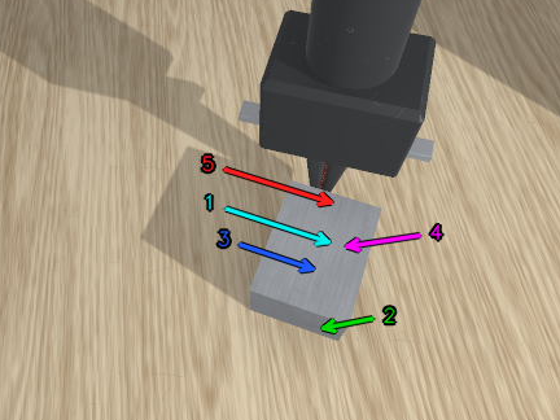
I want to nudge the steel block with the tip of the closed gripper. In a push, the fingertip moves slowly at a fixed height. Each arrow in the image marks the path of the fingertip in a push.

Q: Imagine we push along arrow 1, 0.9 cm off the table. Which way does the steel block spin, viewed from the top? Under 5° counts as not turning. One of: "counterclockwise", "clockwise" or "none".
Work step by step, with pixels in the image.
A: The push goes from (226, 209) to (328, 242).
In the image, it goes mostly right.
The center of mass is at (314, 260). Projected to the push's height, it's at (312, 266).
The push's line passes above the center of mass.
Pushing right, above the center of mass, turns it clockwise.
Answer: clockwise
